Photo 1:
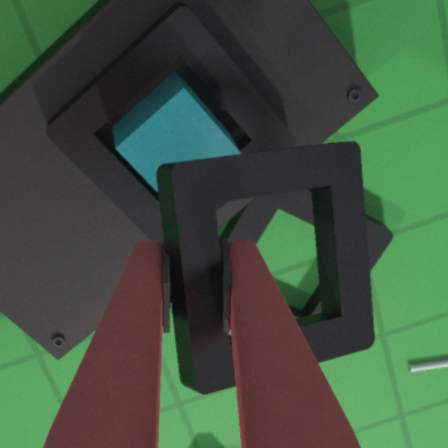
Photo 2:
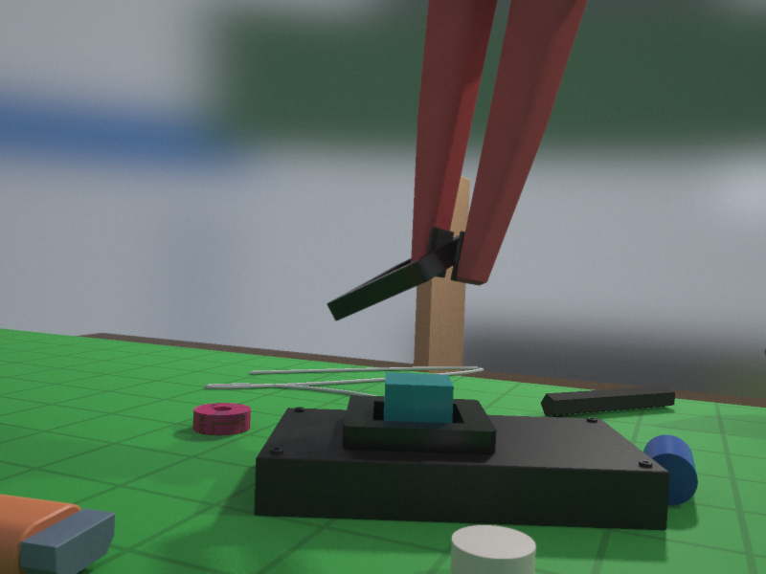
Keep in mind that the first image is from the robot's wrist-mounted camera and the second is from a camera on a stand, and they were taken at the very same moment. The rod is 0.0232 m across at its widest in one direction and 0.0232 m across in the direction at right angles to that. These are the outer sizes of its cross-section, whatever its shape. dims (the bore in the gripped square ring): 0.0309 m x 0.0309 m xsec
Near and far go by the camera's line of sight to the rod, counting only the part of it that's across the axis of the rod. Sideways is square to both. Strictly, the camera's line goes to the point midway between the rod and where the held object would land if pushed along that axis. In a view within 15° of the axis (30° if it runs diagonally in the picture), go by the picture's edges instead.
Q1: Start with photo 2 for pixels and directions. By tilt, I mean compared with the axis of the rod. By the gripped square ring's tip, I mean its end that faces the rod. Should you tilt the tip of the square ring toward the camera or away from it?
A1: toward

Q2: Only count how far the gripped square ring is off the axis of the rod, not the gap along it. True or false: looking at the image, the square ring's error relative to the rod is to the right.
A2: False

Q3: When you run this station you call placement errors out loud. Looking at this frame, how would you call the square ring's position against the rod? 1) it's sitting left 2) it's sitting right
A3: 1

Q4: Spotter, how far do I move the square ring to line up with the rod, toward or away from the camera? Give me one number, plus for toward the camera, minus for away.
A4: +22.1 mm

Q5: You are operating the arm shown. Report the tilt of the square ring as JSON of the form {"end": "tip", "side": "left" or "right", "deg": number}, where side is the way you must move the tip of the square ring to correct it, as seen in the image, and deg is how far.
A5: {"end": "tip", "side": "left", "deg": 29}

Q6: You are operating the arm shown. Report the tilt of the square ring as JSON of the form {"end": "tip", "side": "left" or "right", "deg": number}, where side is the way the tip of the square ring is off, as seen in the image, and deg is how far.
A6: {"end": "tip", "side": "right", "deg": 29}

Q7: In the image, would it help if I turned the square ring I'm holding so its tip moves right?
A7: No
